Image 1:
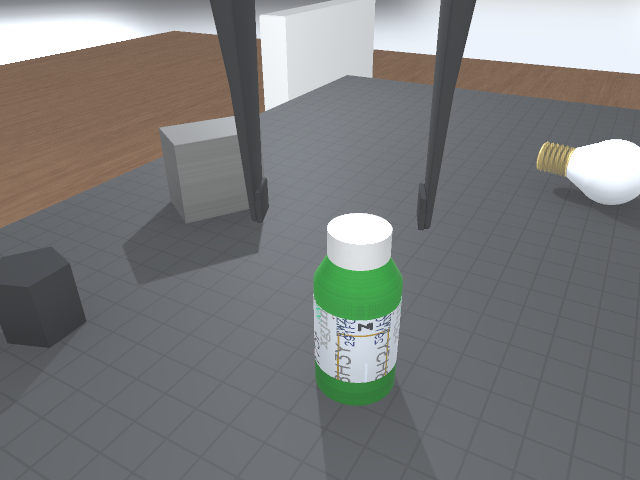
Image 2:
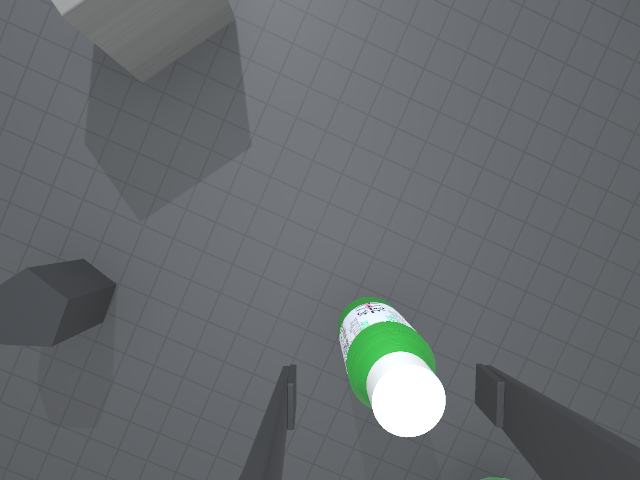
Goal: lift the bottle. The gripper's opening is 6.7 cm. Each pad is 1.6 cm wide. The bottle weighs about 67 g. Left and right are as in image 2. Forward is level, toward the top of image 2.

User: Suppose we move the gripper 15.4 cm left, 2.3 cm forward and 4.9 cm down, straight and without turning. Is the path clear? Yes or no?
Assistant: No

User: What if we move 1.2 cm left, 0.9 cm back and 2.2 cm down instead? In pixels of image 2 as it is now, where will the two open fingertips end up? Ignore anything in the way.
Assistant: (272, 379) and (424, 378)

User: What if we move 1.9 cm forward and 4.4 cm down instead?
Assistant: (300, 303) and (432, 303)
